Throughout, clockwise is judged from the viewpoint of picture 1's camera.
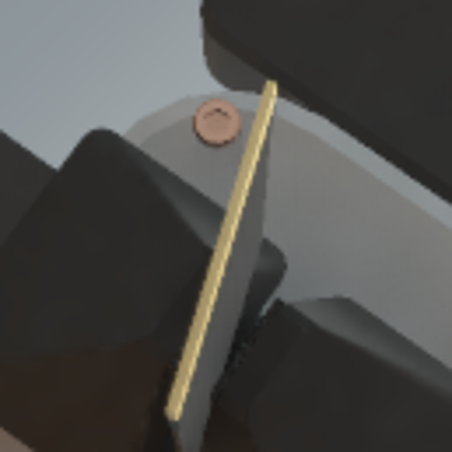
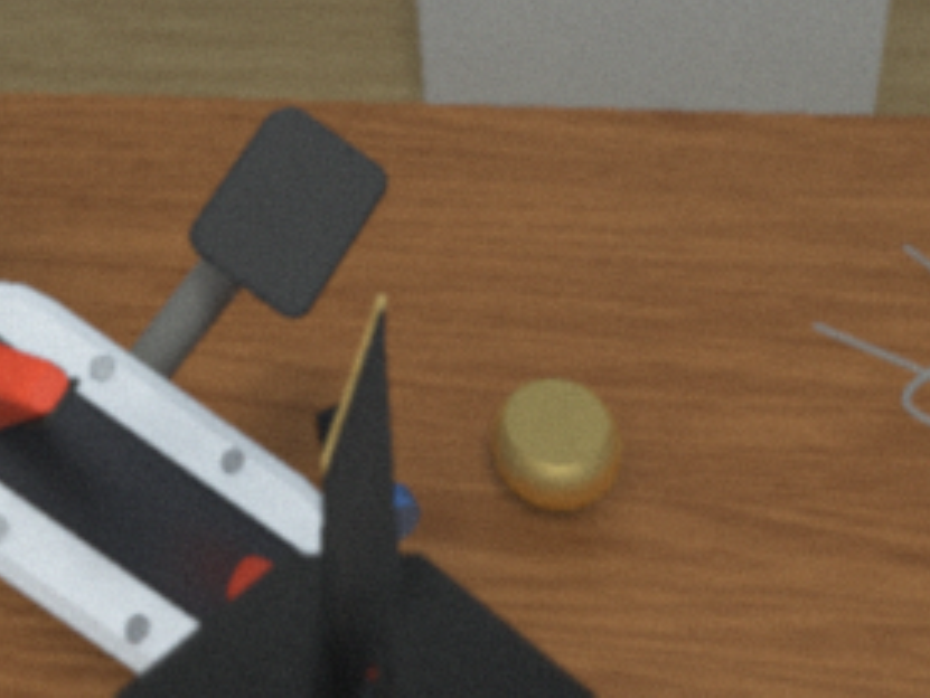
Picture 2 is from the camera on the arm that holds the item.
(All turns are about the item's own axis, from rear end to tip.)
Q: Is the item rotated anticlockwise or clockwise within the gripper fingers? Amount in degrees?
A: 19 degrees anticlockwise
